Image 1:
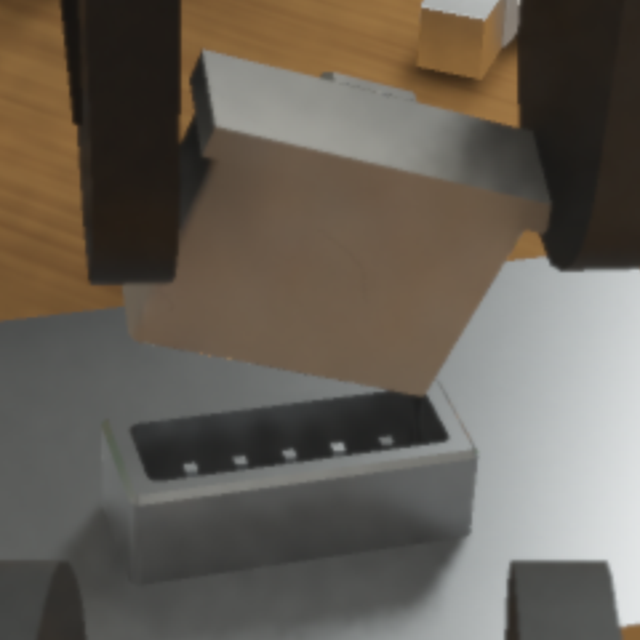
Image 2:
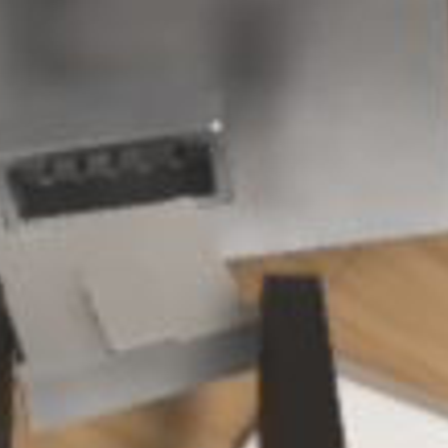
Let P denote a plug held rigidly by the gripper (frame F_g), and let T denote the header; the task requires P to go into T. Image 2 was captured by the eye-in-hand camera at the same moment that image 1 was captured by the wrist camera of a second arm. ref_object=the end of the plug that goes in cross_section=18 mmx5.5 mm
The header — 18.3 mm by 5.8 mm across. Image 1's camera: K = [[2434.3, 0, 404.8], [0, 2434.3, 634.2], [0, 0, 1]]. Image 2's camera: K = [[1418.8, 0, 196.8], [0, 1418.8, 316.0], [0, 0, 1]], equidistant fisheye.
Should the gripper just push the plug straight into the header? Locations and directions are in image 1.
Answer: Not yet. Swing the plug's back end 20° to the left and 7° further from the camera, pivoting on its leading end. Turn it 6° anticlockwise, as seen from its back end. Shift the plug 0.11 cm to the right and 0.14 cm further from the camera. Then slide it straight in.

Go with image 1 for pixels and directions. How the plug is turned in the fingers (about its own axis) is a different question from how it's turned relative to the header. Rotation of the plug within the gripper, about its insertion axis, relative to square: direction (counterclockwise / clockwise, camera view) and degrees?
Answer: counterclockwise, 2°

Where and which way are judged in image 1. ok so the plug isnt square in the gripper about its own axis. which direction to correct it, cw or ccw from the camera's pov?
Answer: cw
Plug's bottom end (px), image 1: (274, 338)
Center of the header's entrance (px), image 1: (290, 433)
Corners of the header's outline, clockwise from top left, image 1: (127, 424), (422, 386), (452, 441), (149, 483)
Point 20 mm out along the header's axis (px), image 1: (301, 130)
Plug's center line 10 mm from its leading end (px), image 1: (342, 208)
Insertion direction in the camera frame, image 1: [-0.06, 0.76, 0.65]
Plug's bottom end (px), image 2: (92, 242)
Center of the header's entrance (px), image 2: (111, 181)
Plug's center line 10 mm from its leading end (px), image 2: (126, 325)
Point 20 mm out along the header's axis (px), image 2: (98, 319)
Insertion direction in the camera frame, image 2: [0.00, -0.61, 0.79]
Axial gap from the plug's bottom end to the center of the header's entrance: 0.76 cm
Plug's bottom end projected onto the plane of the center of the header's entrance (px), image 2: (97, 194)
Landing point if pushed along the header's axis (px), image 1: (271, 446)
